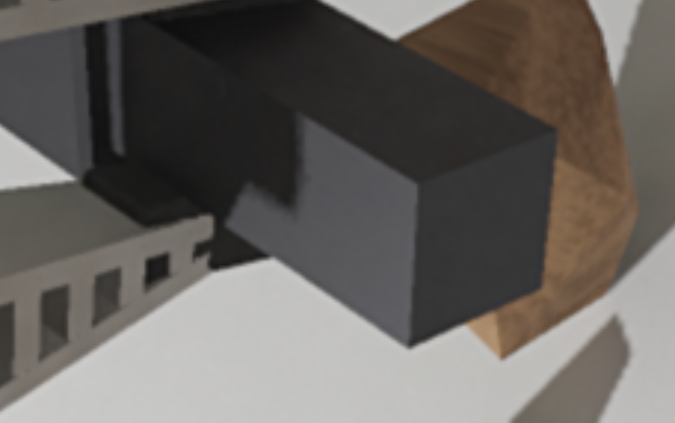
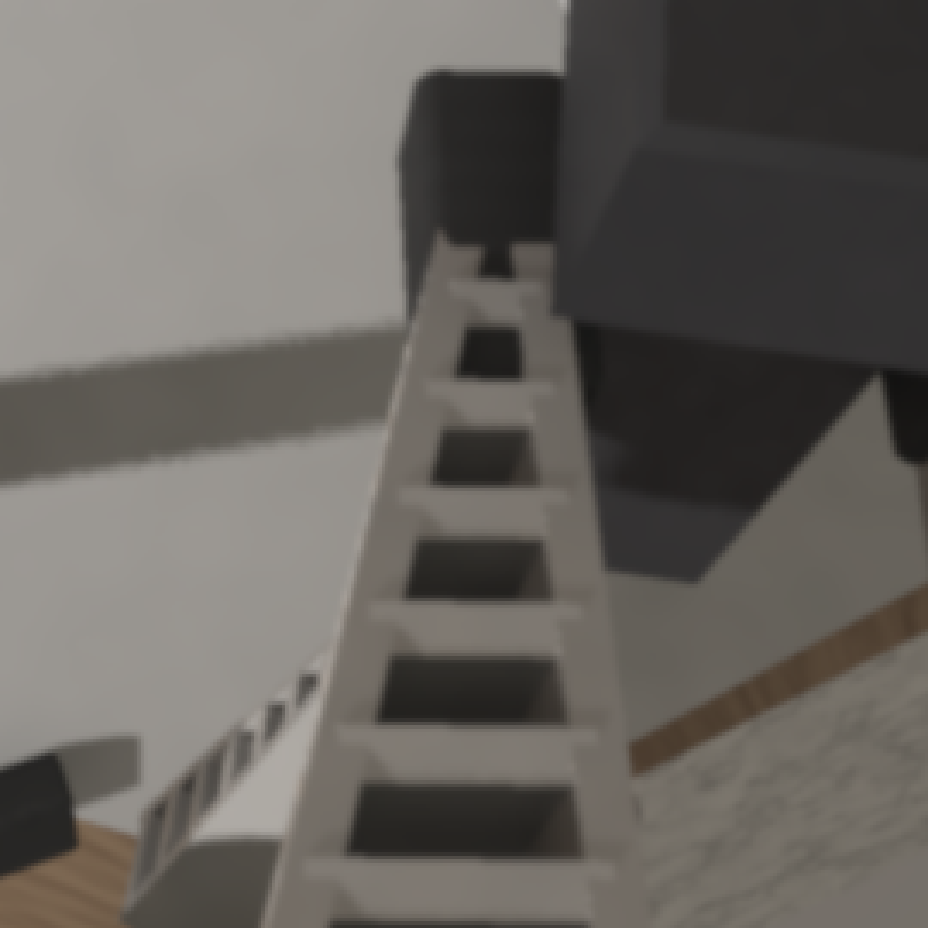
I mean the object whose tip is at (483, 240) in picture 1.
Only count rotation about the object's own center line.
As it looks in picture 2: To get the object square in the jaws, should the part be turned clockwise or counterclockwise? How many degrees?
Counterclockwise, 8°

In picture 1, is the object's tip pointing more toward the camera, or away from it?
Toward
